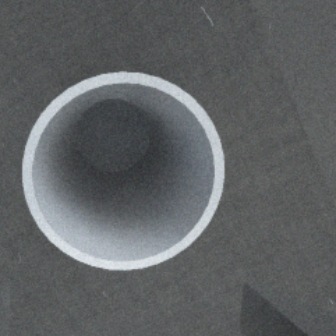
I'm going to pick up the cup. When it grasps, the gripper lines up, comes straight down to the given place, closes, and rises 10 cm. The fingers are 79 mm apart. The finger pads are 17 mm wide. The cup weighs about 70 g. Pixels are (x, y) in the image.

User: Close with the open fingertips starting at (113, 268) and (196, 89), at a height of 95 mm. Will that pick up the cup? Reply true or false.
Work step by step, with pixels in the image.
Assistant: Way in: clear.
The fingers overlap it by 17 mm from their tips.
Width at the pads: 70 mm
Once gripped, the pads press on it head-on.
Weight: about 70 g
Center of mass: (116, 150), 15 mm horizontally from the middle of where it's gripped
The pads can hold that.
Answer: true
